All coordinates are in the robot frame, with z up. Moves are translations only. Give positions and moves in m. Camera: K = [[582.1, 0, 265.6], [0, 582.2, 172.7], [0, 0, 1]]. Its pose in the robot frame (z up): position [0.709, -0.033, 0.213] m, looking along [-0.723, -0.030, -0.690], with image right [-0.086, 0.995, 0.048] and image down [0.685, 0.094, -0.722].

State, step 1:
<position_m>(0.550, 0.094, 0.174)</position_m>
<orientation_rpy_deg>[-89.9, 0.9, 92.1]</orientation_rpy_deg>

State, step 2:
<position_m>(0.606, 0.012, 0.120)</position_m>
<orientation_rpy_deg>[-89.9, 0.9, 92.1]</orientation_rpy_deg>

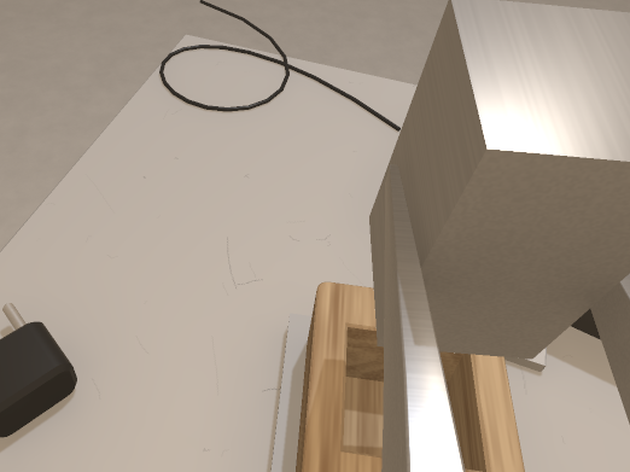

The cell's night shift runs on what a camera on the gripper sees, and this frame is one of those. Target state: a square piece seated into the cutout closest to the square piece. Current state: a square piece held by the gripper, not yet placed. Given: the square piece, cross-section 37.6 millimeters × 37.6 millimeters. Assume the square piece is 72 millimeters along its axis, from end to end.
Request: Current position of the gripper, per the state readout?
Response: (0.606, 0.012, 0.120)

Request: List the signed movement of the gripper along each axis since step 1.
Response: (0.056, -0.082, -0.054)
